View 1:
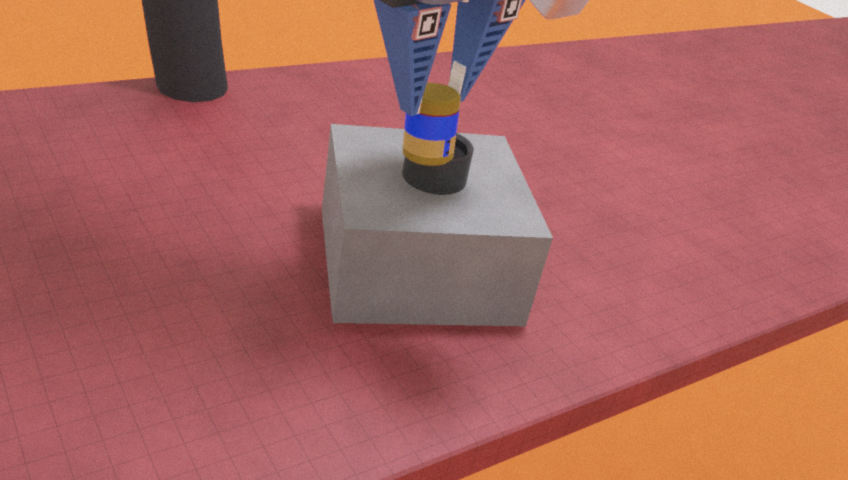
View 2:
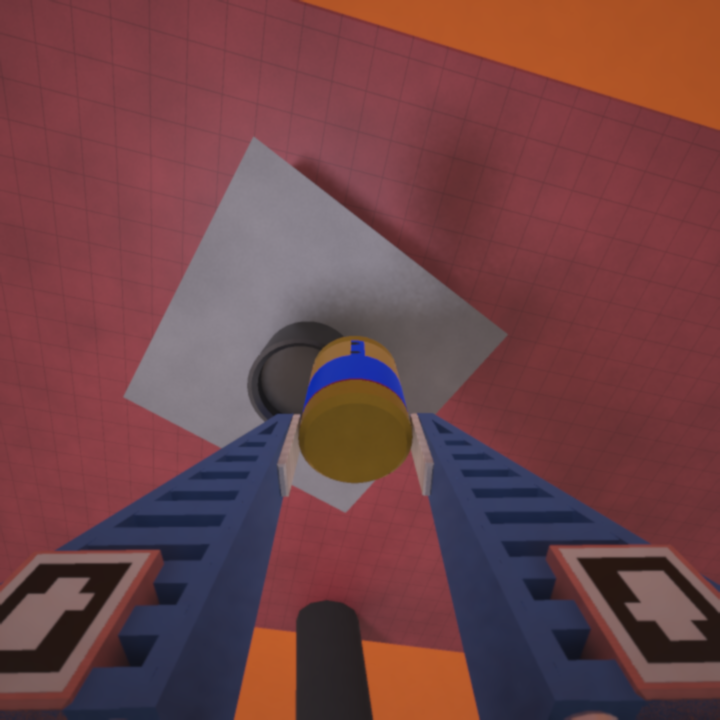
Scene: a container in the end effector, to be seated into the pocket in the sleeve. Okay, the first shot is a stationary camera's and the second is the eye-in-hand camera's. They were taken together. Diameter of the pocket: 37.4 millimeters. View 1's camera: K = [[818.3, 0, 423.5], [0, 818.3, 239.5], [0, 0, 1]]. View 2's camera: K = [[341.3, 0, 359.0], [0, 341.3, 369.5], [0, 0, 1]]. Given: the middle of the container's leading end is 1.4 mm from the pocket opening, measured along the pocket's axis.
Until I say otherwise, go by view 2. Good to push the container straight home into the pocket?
Not yet. Tilt the container's tail end 4.7° to the near side, pivoting on its leading end. Shift the container 20 mm left and 12 mm to the far side. Then guide it straight in.
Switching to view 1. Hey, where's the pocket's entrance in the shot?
[440, 143]
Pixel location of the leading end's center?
[427, 155]
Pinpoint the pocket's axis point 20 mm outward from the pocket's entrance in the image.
[446, 117]
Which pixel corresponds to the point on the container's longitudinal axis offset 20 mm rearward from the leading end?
[430, 127]
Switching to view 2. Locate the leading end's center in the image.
[354, 372]
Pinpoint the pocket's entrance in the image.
[302, 391]
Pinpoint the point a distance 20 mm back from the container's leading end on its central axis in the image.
[355, 400]
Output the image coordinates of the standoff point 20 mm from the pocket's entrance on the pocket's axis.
[294, 416]
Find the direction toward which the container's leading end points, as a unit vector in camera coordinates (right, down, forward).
[-0.02, -0.47, 0.88]
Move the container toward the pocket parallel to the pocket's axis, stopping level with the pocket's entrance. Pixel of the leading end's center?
[354, 371]
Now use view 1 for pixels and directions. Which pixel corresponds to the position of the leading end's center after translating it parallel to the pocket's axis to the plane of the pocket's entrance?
[427, 157]
